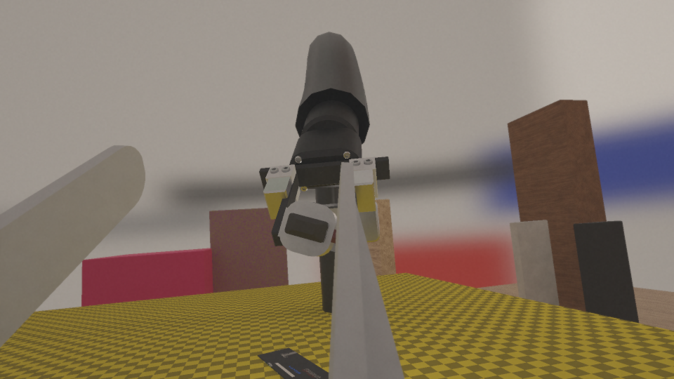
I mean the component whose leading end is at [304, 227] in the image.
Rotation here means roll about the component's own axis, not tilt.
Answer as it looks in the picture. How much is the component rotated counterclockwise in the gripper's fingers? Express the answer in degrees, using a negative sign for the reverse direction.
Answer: -18.9

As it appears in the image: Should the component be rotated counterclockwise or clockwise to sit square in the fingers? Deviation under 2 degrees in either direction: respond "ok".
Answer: Counterclockwise
